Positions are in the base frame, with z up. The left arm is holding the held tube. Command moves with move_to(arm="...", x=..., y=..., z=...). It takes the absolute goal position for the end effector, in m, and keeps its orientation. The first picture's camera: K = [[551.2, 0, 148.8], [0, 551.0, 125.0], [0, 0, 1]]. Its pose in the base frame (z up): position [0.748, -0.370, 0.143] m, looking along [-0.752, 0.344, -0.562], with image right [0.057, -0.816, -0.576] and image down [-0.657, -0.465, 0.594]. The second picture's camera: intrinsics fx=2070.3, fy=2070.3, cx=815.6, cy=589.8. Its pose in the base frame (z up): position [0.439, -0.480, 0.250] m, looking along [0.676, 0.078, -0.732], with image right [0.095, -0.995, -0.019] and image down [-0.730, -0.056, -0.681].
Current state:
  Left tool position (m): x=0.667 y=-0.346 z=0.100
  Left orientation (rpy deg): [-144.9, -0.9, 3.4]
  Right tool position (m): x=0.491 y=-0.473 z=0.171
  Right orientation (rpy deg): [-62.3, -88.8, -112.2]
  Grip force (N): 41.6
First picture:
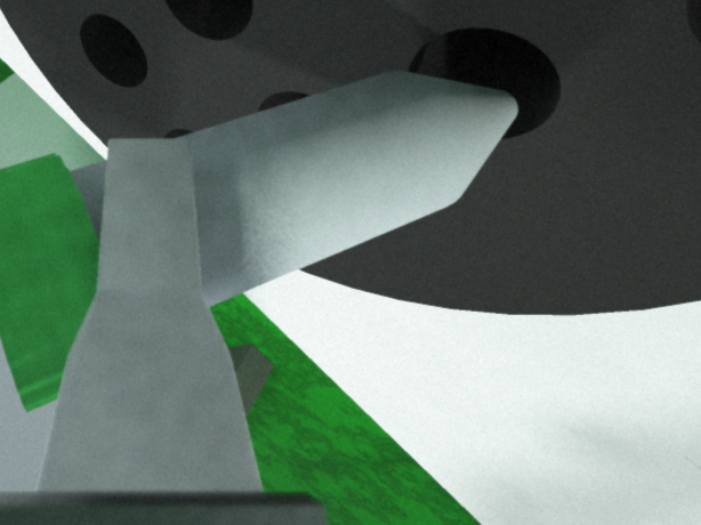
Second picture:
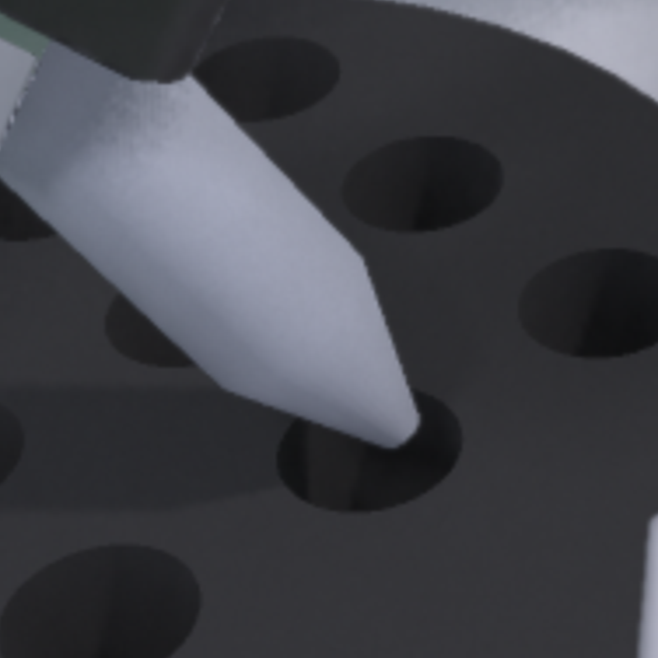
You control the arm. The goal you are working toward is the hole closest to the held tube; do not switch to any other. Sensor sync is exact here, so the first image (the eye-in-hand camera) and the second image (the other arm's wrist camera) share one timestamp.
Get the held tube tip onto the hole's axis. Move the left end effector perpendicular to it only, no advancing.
move_to(arm="left", x=0.667, y=-0.341, z=0.100)

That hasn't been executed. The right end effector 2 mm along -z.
move_to(arm="right", x=0.491, y=-0.473, z=0.169)
